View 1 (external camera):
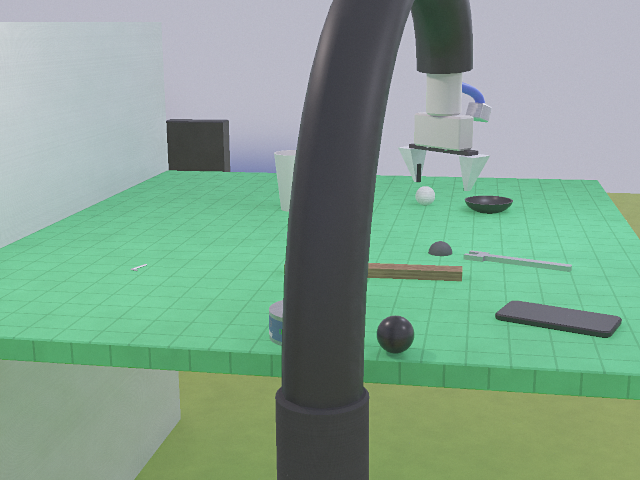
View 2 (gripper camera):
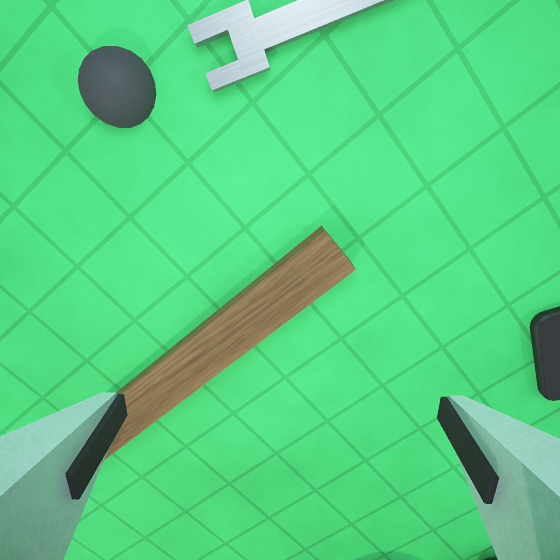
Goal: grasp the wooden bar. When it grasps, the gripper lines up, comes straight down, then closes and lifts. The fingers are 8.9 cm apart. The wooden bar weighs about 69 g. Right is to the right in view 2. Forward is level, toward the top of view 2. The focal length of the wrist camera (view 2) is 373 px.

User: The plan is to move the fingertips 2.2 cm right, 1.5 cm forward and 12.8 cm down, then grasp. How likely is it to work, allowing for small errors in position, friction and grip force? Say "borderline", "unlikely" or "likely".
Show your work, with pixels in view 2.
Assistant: Open fingertips: (245, 242) and (395, 243)
Their height above the table: 0.5 cm
Way in: clear.
The fingers overlap it by 0.9 cm from their tips.
They meet a corner or a slope.
That's too steep for friction to hold.
Answer: unlikely

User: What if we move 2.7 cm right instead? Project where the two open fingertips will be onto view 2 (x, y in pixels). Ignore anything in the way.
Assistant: (222, 404) and (534, 407)

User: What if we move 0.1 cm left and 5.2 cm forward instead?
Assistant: (93, 223) and (467, 225)

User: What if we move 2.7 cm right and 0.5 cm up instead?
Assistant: (216, 415) and (542, 418)

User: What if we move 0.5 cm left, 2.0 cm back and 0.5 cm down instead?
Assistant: (126, 443) and (406, 446)
